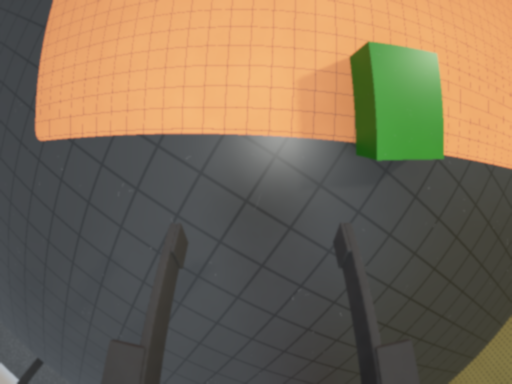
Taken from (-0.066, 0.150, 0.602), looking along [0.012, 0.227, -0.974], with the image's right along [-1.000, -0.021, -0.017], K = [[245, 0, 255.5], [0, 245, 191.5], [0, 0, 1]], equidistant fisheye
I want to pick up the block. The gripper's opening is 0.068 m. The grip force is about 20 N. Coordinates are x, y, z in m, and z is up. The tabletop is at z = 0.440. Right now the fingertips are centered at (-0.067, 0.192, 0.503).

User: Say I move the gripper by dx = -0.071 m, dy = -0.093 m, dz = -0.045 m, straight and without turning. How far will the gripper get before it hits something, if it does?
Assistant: About 0.073 m

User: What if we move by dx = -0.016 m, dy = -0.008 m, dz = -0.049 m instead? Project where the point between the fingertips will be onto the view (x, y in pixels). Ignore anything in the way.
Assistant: (285, 191)
